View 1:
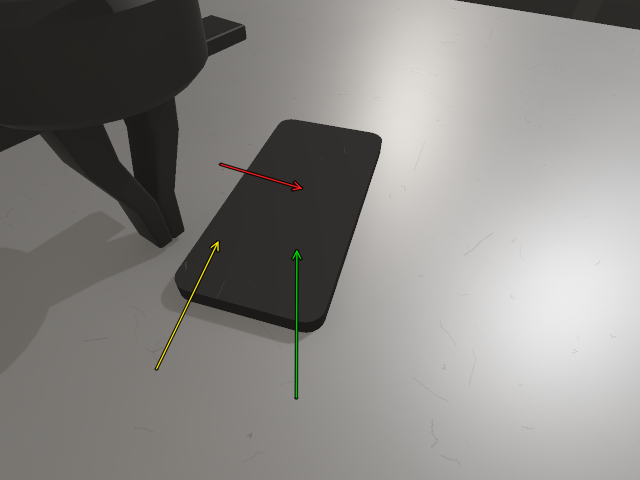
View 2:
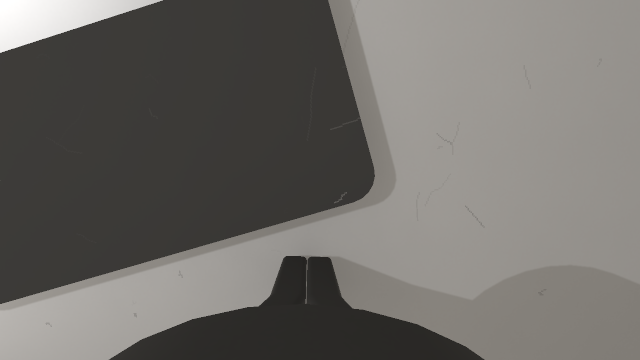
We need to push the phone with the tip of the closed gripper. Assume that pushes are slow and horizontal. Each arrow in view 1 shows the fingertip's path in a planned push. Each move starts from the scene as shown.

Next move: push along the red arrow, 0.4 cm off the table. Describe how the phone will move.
It slides, and turns clockwise by about 20° (seen from above).

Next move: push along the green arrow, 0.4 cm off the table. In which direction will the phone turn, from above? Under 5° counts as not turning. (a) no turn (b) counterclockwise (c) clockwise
a
